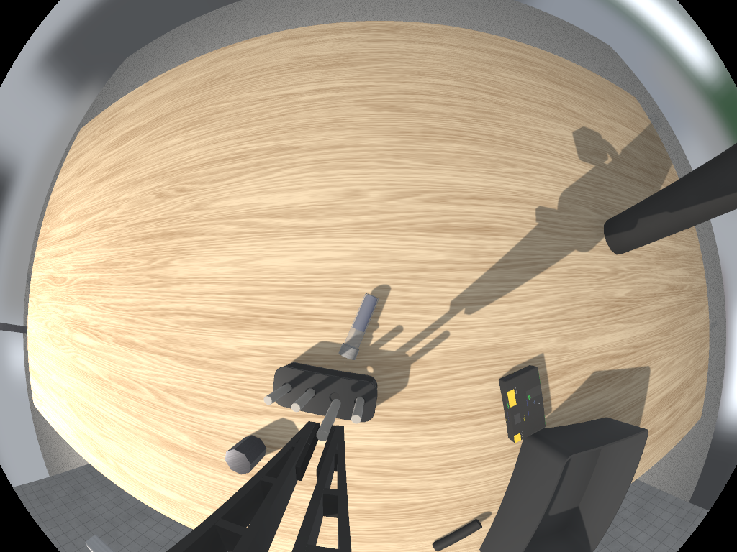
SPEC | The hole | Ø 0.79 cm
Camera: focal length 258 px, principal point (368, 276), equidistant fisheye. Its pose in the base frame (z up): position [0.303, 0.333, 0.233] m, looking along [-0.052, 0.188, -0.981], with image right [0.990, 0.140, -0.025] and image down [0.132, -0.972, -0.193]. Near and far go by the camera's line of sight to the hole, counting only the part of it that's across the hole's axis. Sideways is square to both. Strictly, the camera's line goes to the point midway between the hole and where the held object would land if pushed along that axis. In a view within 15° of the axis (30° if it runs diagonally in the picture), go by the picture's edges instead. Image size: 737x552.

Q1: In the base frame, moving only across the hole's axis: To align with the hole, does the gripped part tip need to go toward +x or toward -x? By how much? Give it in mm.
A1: -x, 3.1 mm

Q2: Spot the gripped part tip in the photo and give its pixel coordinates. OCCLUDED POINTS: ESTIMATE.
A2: (336, 402)

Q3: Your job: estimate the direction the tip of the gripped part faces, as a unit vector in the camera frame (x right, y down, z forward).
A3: [-0.01, 0.21, 0.98]

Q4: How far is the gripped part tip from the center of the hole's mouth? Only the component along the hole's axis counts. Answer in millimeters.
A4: Can't tell exactly at this size: roughly 0 to 18 mm. A closer look would help.

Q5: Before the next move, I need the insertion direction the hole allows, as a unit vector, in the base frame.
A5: [0.00, 0.00, -1.00]

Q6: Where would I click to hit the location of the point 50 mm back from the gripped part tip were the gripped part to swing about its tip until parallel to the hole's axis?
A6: (324, 426)

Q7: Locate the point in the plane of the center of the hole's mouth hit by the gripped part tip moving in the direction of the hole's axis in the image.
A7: (338, 398)

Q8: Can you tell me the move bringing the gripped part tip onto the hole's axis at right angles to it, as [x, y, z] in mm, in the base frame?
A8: [-3.1, 0.1, 0.0]

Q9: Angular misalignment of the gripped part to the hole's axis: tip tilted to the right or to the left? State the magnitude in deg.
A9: left, 1°

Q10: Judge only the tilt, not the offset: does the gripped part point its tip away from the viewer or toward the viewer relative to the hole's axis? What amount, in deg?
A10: away, 2°

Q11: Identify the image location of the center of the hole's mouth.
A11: (334, 397)

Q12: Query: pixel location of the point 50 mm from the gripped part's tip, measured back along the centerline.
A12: (326, 425)

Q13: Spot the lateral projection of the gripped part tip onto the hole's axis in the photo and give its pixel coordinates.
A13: (332, 401)
